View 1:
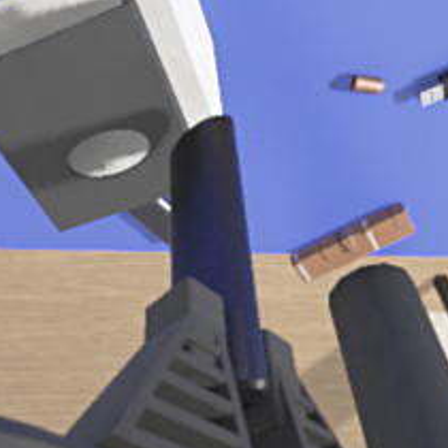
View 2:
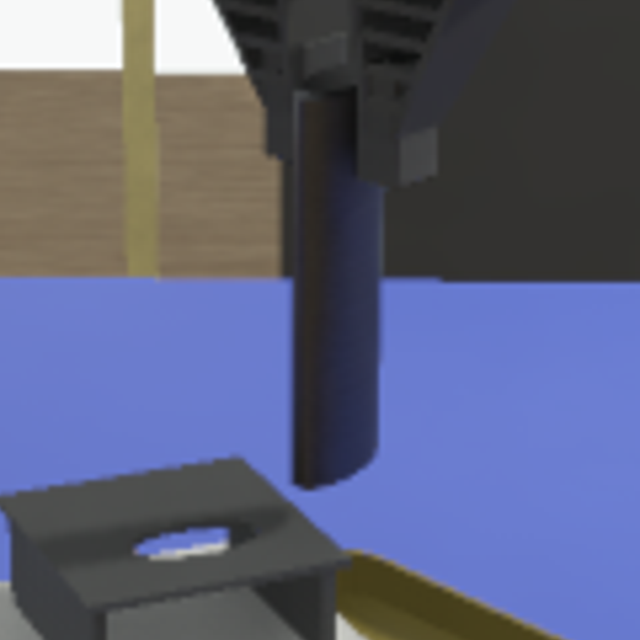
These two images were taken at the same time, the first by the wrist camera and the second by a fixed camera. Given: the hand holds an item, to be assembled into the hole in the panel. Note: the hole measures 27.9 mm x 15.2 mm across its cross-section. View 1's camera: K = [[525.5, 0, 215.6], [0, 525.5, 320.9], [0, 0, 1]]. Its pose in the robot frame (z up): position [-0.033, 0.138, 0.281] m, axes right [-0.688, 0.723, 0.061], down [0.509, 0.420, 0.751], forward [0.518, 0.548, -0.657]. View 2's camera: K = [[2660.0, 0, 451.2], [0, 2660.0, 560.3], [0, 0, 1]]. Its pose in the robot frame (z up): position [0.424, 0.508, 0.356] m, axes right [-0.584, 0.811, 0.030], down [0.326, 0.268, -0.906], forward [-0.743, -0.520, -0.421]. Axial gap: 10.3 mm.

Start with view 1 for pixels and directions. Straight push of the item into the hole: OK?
Not yet. Tilt the item's back end 6.2 degrees towards the camera, pivoting on its tip. Roll it 25.3 degrees clockwise, as seen from its back end. Move the item 27.7 mm left and 13.3 mm away from the camera. Then slide it straight in.

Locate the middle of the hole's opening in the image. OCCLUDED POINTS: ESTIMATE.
(108, 155)

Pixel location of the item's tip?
(200, 141)

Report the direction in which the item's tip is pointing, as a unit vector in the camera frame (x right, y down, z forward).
[-0.06, -0.82, 0.57]

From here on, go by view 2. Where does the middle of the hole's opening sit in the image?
(195, 538)

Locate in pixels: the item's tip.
(333, 469)

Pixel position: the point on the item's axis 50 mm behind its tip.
(338, 248)

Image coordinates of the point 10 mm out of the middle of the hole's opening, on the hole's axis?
(195, 493)

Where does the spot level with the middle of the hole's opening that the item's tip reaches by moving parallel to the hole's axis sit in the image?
(333, 514)

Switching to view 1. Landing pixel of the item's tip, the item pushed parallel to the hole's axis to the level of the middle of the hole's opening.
(199, 123)

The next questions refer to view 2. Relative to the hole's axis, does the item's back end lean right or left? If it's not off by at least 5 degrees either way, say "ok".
ok
